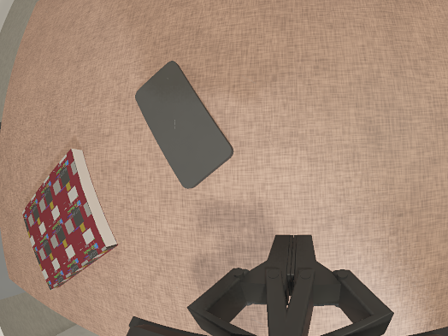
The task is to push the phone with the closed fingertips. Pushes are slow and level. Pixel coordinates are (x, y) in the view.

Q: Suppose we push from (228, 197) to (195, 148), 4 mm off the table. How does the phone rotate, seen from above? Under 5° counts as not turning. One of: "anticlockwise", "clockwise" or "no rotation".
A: no rotation
